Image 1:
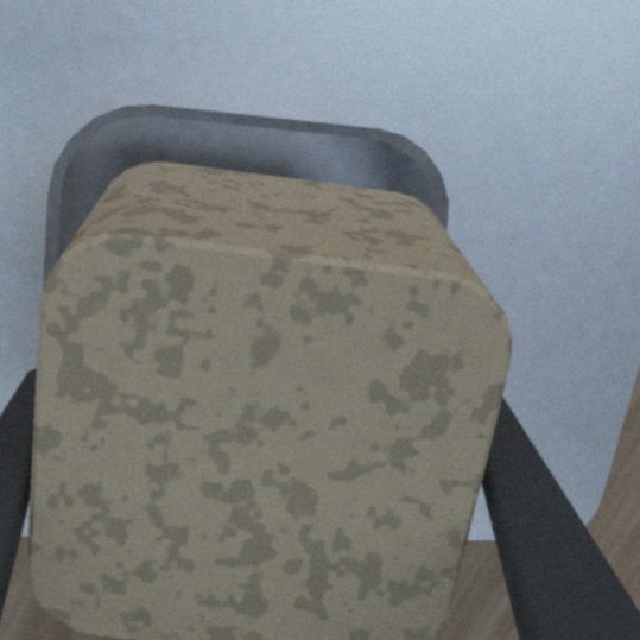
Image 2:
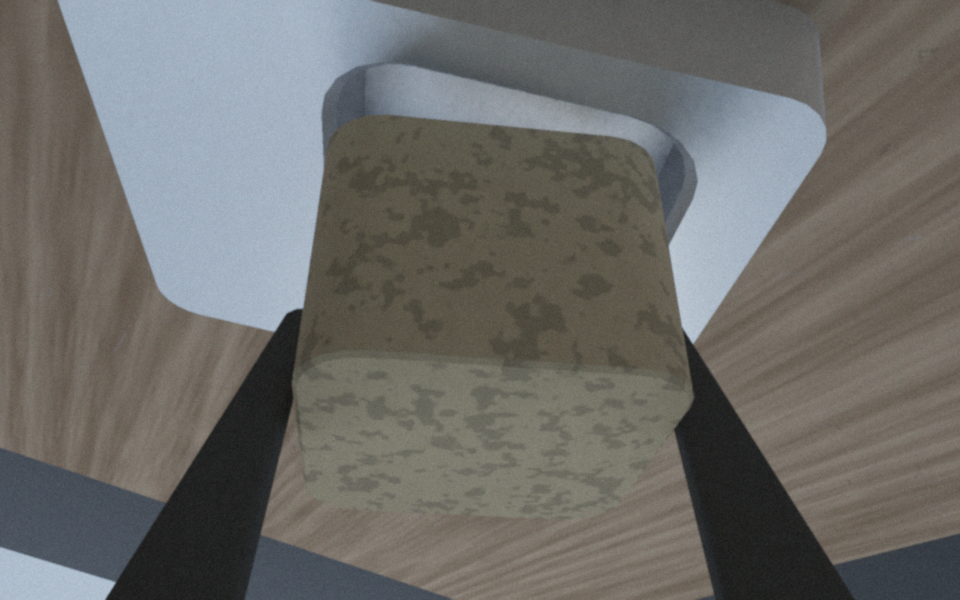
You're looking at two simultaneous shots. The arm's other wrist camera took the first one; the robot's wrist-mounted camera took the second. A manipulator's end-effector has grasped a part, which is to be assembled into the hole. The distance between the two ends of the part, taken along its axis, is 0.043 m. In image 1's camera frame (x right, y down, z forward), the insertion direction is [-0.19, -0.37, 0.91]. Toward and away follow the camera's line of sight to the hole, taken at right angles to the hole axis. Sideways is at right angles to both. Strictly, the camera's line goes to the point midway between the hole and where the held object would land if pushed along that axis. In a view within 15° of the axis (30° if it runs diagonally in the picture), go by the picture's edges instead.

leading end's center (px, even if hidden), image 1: (258, 342)
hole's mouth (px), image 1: (243, 316)
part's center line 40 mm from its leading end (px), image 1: (258, 457)
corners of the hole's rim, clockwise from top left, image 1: (65, 109), (451, 149), (385, 483), (45, 475)
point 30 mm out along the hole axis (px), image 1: (281, 388)
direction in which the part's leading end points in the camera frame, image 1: [0.00, -0.37, 0.93]
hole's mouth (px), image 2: (492, 221)
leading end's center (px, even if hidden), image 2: (479, 233)
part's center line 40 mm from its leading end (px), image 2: (479, 432)
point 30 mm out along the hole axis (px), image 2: (460, 355)
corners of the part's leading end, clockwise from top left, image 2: (329, 109), (666, 141), (587, 322), (334, 304)
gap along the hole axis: 5.4 mm
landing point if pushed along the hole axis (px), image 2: (484, 211)
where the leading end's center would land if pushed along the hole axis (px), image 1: (252, 331)

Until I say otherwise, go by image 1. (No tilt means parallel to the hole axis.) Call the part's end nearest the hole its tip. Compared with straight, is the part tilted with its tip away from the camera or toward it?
It's tilted with its tip away from the camera.

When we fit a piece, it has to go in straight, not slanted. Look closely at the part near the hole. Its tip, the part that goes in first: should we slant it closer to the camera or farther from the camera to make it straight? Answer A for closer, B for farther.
A

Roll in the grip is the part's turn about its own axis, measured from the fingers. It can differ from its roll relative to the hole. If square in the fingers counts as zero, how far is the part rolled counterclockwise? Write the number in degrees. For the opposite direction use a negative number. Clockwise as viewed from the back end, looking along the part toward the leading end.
-7

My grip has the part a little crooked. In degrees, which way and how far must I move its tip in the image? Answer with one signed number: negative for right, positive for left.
10°

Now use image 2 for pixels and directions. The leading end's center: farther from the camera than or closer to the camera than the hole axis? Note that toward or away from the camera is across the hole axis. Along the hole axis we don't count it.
closer

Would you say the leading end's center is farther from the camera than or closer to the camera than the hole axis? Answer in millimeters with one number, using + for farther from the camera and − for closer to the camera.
-2.5

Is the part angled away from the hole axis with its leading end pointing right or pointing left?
left

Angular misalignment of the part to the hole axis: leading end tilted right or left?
left

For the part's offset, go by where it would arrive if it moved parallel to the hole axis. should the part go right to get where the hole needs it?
yes
